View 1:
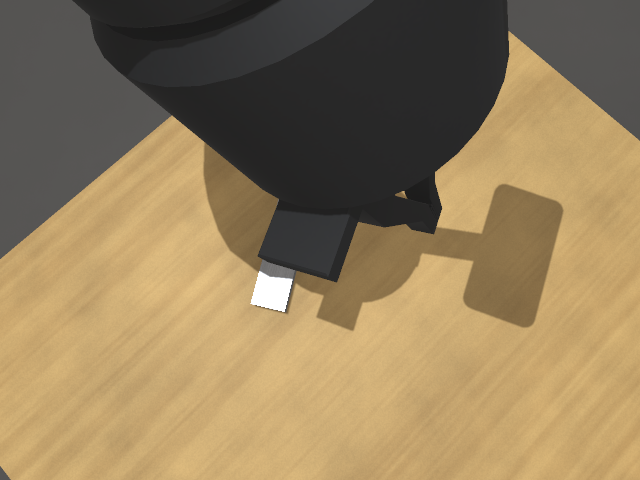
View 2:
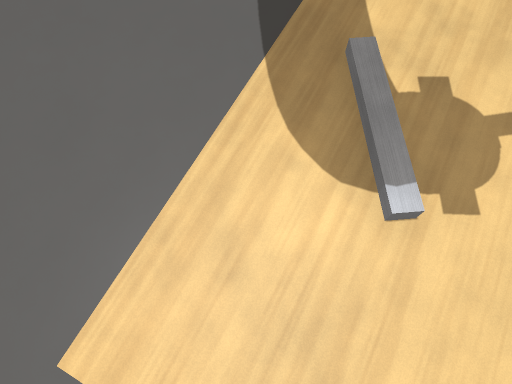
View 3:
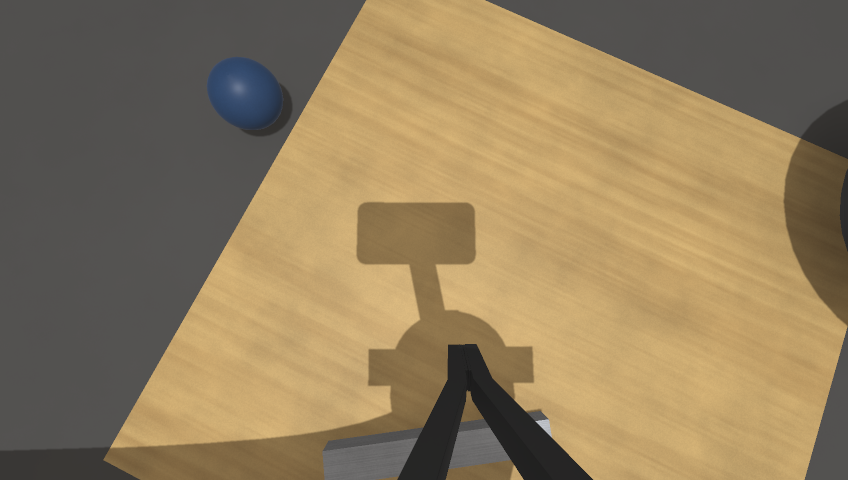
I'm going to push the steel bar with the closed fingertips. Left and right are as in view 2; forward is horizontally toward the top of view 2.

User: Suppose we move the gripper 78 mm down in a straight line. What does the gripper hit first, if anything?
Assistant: The table
